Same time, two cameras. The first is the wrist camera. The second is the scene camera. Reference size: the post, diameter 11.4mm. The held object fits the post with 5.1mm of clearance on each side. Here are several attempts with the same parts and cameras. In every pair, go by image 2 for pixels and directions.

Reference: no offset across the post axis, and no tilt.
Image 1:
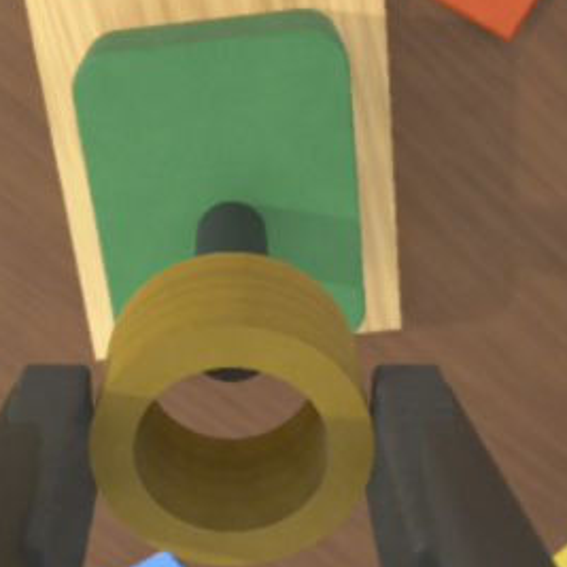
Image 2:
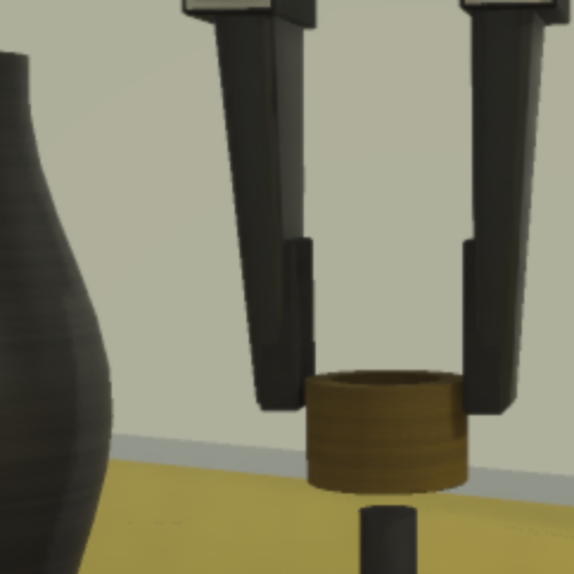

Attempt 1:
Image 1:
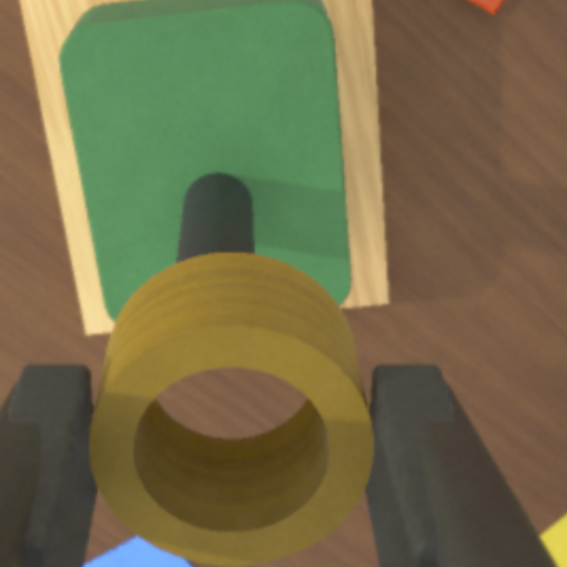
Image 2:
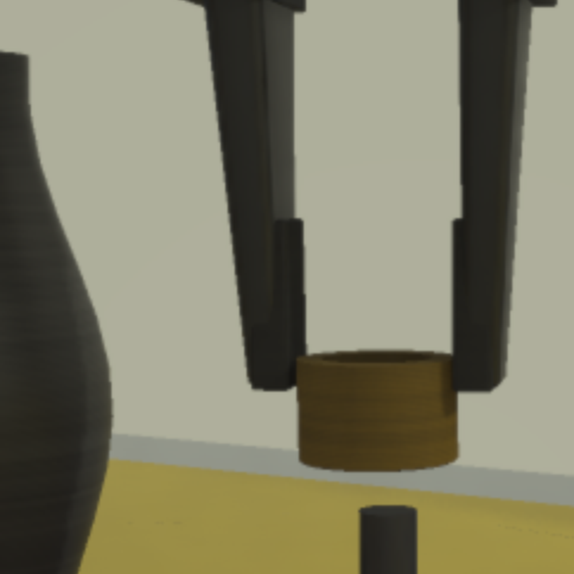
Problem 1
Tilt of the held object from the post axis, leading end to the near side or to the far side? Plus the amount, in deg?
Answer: near side, 0.1°
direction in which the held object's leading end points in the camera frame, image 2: [0.01, 0.97, 0.22]

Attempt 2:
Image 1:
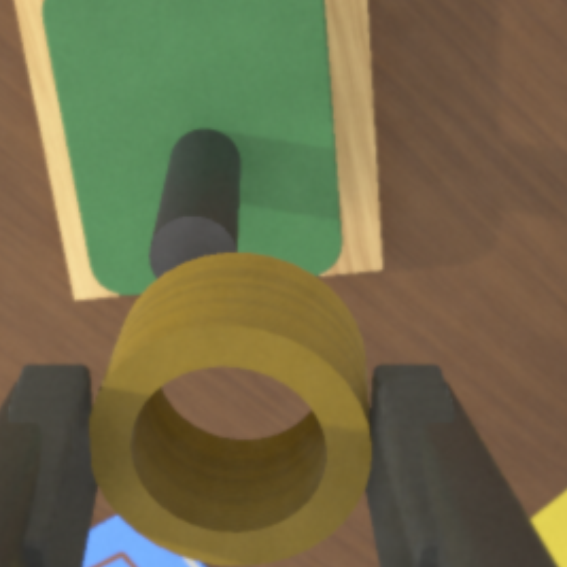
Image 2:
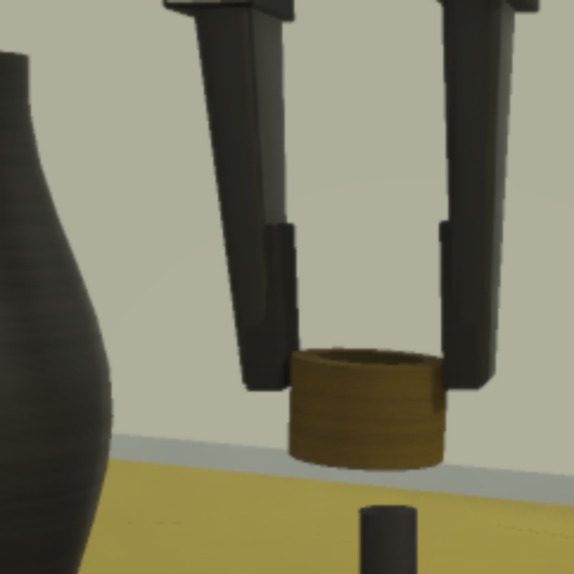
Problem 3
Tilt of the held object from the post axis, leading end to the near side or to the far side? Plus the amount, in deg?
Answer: far side, 0.8°
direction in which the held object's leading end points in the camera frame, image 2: [-0.06, 0.97, 0.24]

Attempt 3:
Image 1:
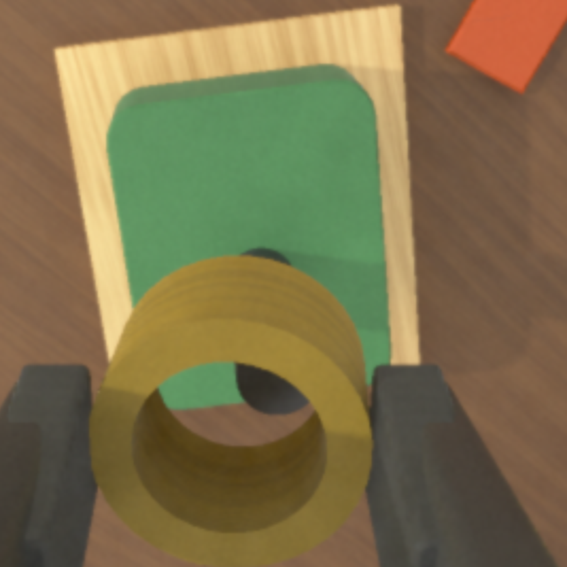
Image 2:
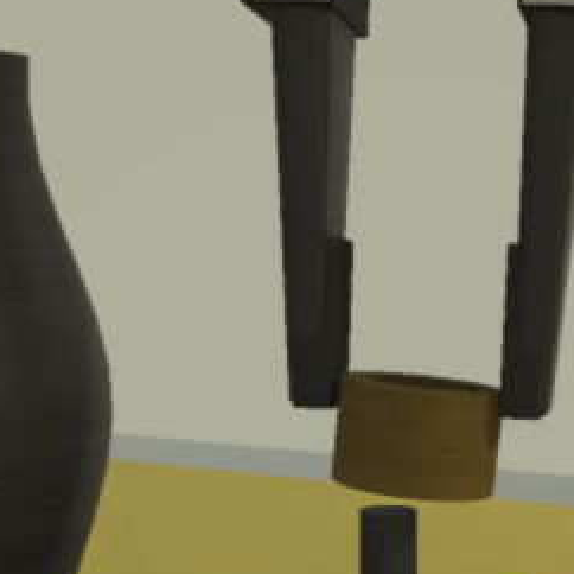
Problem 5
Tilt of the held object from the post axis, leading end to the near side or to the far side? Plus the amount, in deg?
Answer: near side, 0.7°
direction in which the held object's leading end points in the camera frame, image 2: [-0.11, 0.97, 0.21]

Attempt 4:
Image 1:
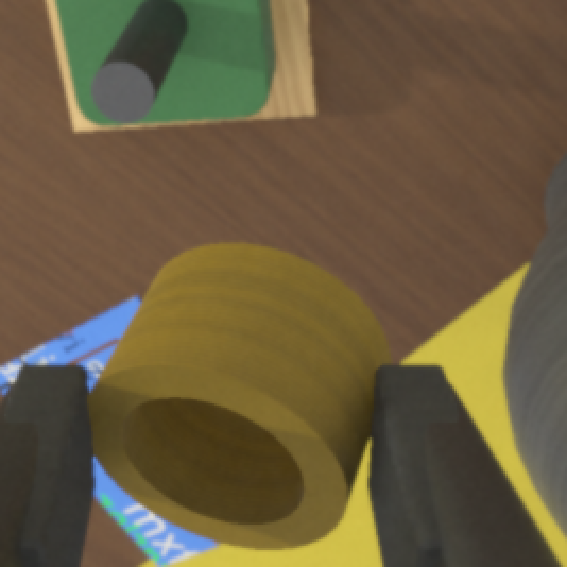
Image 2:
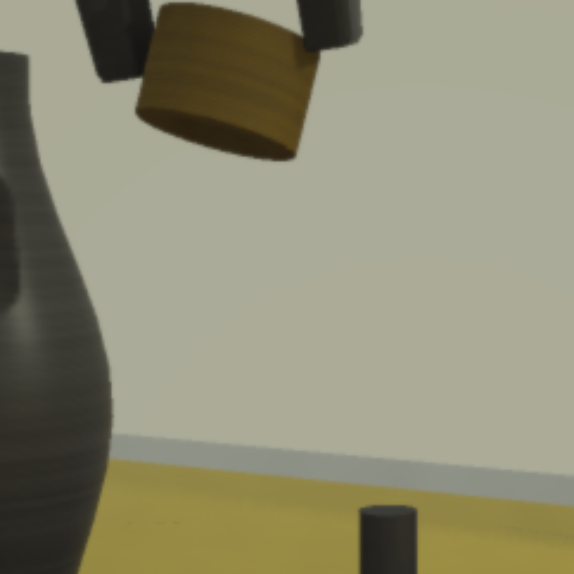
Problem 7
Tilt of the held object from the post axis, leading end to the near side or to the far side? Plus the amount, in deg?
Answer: near side, 9.3°
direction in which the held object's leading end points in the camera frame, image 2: [-0.24, 0.97, 0.04]

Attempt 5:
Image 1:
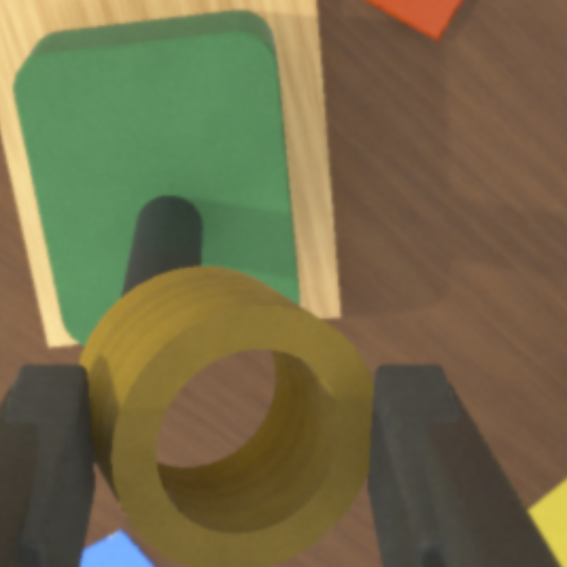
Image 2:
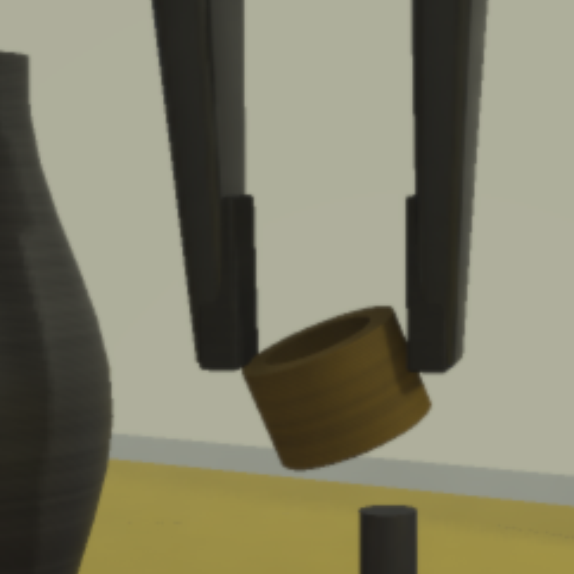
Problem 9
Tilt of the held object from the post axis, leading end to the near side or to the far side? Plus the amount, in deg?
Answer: far side, 7.6°
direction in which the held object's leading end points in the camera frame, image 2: [0.36, 0.87, 0.34]
